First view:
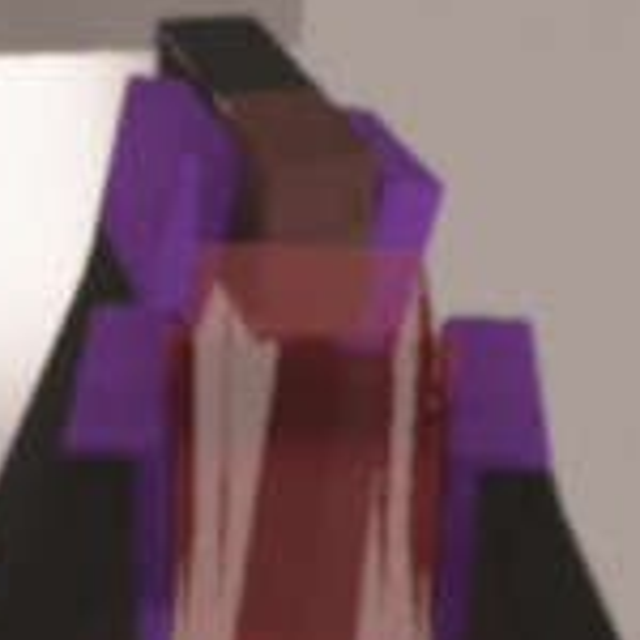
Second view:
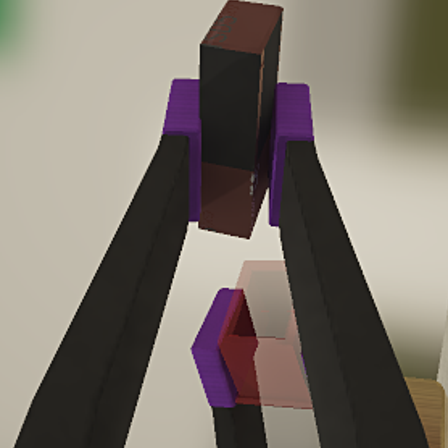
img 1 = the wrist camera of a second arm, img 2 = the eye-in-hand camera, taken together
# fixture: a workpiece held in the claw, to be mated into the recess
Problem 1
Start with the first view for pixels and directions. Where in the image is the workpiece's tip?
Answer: (317, 250)

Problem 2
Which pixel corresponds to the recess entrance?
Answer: (305, 391)

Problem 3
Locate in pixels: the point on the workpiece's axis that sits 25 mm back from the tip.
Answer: (254, 167)

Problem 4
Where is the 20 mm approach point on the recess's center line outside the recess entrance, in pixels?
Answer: (305, 309)

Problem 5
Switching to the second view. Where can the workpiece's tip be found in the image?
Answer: (234, 207)

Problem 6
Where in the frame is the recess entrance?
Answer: (266, 299)

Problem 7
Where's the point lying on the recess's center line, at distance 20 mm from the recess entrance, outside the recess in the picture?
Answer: (247, 244)

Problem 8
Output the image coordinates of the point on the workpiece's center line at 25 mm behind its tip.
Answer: (238, 124)

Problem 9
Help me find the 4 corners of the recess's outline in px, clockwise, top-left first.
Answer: (251, 268), (299, 268), (283, 334), (231, 332)

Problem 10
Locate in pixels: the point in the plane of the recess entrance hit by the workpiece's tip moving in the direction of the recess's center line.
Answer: (264, 292)

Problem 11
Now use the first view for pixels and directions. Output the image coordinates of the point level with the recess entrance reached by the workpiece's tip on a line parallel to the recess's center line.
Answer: (319, 366)

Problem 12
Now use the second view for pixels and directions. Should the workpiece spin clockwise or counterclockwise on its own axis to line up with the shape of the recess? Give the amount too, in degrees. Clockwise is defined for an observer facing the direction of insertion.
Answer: 0.2° clockwise

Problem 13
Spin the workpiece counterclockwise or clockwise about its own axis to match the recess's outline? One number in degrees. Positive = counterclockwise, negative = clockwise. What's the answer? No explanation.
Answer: -0.2

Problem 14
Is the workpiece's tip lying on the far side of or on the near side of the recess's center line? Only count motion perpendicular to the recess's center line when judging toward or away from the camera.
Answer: Far side

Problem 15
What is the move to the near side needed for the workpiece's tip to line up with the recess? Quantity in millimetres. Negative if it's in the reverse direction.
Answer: 2.8

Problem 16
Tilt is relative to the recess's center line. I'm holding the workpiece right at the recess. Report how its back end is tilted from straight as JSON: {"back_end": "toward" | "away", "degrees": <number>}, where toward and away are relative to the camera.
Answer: {"back_end": "toward", "degrees": 5.3}

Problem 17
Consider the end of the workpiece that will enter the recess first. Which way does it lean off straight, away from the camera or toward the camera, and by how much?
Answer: Away from the camera, 5.3°

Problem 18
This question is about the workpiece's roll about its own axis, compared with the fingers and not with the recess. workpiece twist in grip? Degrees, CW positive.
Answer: +12.8°

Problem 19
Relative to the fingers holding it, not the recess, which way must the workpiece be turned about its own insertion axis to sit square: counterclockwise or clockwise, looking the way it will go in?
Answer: Counterclockwise

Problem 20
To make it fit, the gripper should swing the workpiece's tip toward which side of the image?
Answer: Right
